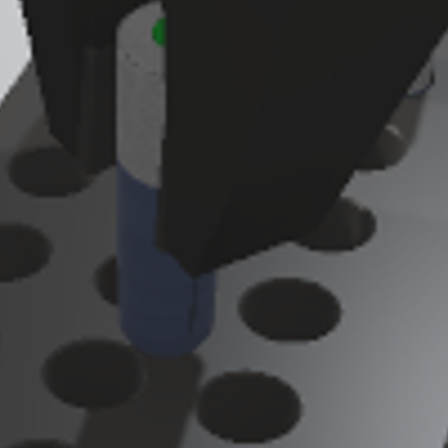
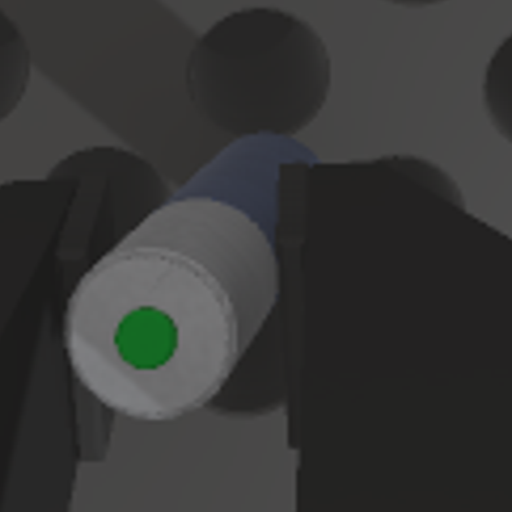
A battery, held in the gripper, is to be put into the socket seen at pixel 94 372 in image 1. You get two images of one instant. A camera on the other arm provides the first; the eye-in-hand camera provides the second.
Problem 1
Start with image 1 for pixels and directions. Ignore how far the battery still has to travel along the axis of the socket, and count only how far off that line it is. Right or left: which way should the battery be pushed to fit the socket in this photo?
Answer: It should be pushed to the left.
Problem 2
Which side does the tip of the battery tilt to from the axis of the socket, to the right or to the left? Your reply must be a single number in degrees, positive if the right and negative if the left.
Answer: -1
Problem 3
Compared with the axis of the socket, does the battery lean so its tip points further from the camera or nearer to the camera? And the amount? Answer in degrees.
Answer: further, 14°
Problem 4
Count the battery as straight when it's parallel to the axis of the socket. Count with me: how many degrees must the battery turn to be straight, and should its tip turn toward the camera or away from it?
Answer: 14 degrees, toward the camera.
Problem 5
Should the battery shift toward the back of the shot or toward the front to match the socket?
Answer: Toward the front
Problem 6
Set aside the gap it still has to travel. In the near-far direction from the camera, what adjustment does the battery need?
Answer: Move it nearer the camera.
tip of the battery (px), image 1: (166, 318)
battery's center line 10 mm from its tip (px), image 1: (167, 262)
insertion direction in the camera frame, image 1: [0.09, 0.68, 0.73]
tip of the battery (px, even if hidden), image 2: (268, 195)
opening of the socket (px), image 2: (258, 74)
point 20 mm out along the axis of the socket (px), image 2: (274, 142)
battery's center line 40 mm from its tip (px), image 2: (163, 318)
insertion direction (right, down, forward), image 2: [-0.10, -0.21, 0.97]
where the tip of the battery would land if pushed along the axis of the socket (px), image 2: (266, 183)
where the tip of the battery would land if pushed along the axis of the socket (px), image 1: (166, 342)
